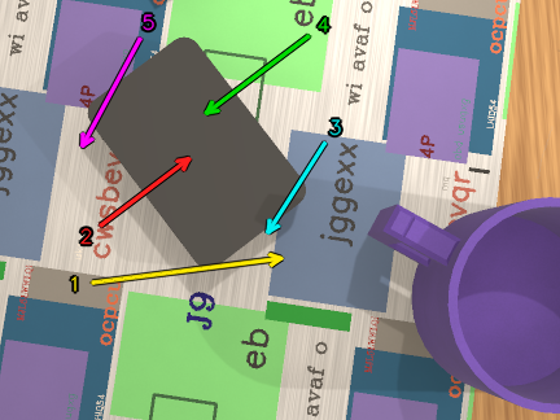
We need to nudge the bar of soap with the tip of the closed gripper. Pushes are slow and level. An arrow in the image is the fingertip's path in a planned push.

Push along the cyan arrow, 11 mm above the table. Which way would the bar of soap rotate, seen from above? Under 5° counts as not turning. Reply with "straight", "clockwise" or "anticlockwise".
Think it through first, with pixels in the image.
The push goes from (324, 143) to (268, 231).
In the image, it goes mostly down.
The center of mass is at (196, 154).
The push's line passes right of the center of mass.
Pushing down, right of the center of mass, turns it clockwise.
Answer: clockwise
